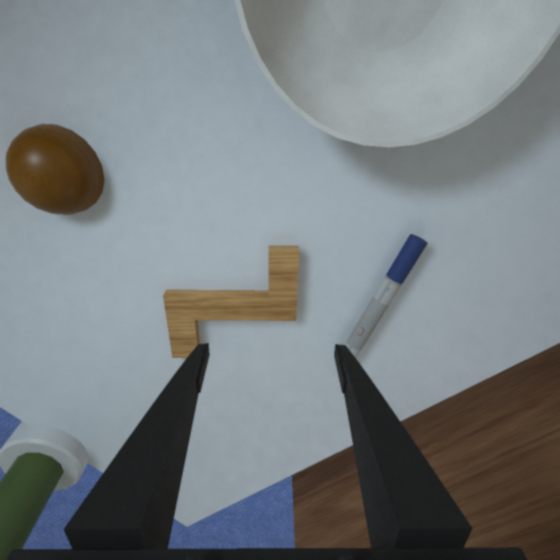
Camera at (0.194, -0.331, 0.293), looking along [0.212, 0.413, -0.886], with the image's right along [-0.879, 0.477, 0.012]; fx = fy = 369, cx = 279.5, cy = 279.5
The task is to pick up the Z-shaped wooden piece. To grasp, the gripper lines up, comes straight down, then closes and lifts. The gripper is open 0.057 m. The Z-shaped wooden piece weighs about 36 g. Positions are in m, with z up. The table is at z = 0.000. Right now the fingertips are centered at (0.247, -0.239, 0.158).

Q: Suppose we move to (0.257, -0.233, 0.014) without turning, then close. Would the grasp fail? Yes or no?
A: Yes
